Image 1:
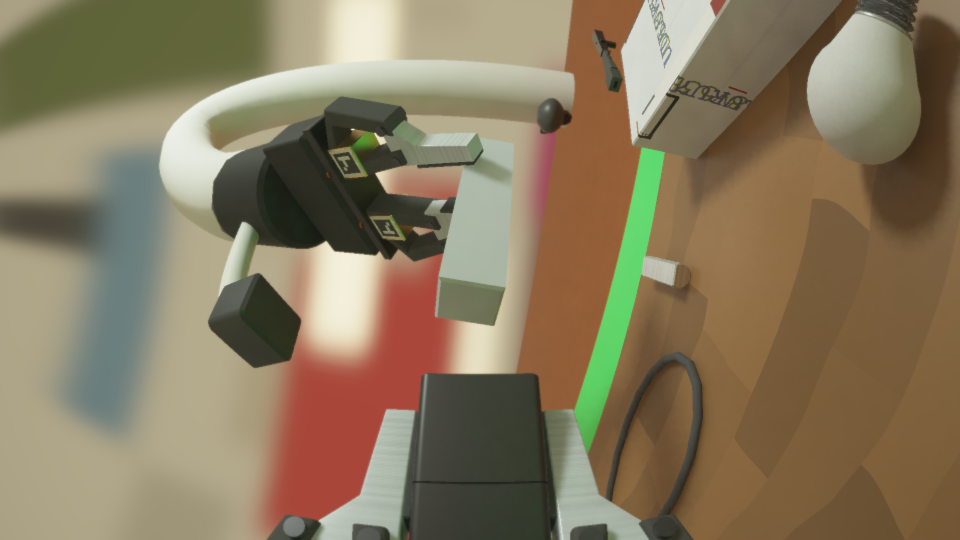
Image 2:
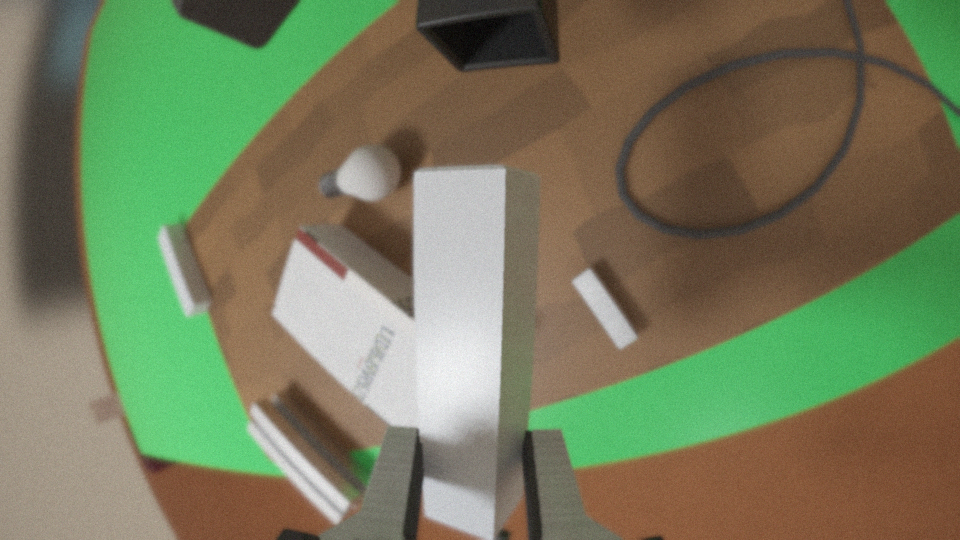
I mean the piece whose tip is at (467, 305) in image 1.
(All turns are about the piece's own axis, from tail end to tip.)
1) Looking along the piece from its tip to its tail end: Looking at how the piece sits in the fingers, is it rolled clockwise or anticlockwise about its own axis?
clockwise
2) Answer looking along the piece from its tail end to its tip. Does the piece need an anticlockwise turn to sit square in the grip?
no
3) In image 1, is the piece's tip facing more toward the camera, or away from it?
toward
